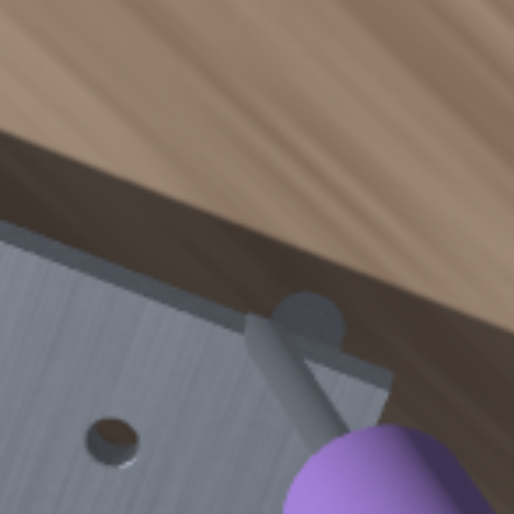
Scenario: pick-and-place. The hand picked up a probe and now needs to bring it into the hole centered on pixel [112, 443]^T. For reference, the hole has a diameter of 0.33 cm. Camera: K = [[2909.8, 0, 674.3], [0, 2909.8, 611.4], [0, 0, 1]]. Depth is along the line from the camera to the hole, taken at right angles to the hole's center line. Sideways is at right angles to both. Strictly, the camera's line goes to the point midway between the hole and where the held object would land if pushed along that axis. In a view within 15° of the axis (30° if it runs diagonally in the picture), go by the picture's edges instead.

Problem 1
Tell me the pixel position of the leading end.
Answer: [250, 315]

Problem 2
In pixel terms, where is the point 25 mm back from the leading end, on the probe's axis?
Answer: [364, 494]

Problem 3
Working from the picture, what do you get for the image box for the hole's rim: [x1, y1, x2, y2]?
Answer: [86, 419, 138, 467]

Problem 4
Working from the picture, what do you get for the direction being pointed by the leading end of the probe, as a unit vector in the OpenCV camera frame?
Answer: [-0.35, -0.45, 0.82]

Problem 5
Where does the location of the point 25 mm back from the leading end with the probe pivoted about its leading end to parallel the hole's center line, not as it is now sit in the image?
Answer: [188, 497]

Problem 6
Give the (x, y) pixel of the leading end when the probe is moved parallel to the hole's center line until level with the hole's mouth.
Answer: [266, 266]

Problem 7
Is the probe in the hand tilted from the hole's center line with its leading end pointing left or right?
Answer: Left

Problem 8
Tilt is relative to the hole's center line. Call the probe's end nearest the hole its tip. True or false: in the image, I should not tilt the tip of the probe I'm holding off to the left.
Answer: True

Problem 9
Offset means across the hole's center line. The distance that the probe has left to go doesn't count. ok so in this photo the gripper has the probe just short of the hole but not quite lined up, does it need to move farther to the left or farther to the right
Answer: farther to the left

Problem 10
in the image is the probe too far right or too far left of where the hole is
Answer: too far right

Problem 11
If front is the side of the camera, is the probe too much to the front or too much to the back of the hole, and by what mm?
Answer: Too much to the front, 14.9 mm.

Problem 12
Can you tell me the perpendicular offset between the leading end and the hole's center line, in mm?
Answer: 15.7 mm
